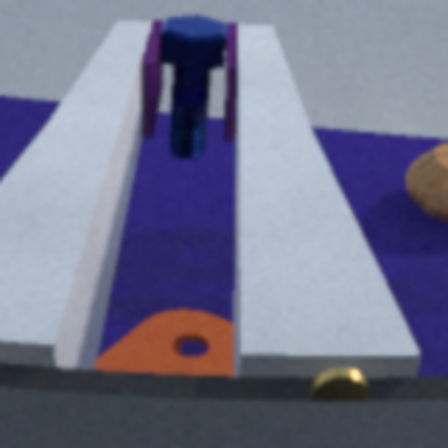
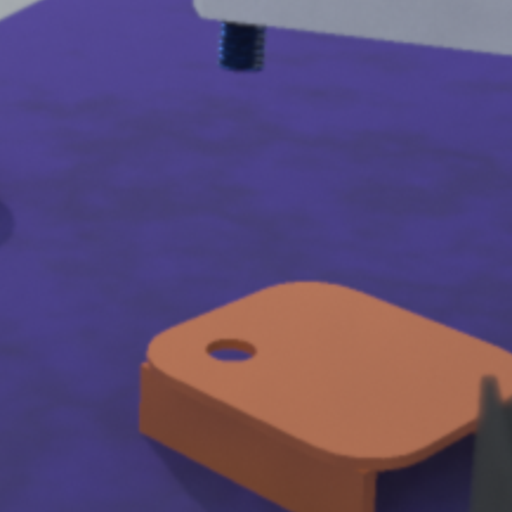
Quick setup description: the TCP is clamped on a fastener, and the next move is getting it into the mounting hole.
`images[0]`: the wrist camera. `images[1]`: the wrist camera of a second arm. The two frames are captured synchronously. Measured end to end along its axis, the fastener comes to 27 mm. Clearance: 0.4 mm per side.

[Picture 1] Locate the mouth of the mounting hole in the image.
[190, 345]
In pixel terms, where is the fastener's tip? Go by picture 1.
[186, 151]
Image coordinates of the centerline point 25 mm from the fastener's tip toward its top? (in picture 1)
[194, 37]
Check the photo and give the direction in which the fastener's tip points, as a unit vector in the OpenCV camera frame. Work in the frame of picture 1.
[-0.08, 0.93, 0.37]
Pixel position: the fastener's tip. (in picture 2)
[240, 66]
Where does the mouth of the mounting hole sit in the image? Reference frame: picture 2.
[231, 350]
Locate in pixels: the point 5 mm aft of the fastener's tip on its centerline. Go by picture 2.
[242, 36]
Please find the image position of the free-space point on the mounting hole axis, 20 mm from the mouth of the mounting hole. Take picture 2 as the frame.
[235, 240]
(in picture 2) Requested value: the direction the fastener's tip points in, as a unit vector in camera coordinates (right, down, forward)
[-0.06, 0.98, 0.21]
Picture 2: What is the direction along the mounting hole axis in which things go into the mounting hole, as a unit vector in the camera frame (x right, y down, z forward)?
[-0.03, 0.97, 0.25]
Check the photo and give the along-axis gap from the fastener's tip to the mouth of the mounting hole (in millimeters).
50.6 mm
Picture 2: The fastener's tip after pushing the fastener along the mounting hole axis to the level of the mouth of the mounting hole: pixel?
[229, 353]
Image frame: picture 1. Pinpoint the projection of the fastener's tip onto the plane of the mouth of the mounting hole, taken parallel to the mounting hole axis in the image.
[184, 345]
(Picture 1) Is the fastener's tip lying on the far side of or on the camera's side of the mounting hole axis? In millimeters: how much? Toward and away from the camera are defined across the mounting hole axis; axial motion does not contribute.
0.0 mm
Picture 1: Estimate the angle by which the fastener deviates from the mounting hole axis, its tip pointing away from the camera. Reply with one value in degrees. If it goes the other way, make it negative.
1.2
